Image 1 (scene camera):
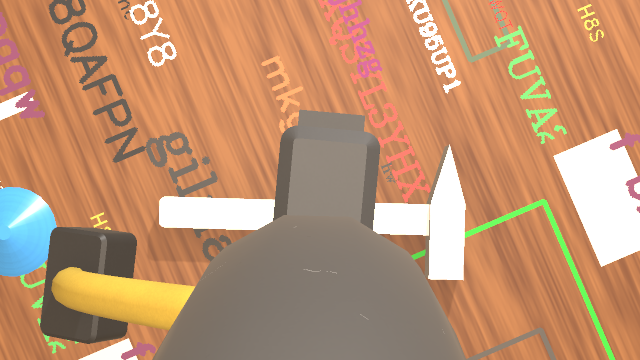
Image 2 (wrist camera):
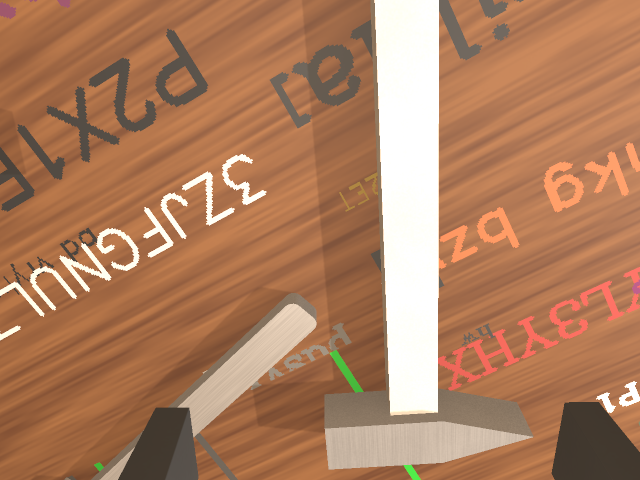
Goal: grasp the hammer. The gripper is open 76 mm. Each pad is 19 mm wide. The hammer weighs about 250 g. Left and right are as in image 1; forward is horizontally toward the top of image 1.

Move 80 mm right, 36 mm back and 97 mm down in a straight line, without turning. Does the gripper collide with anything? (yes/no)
yes
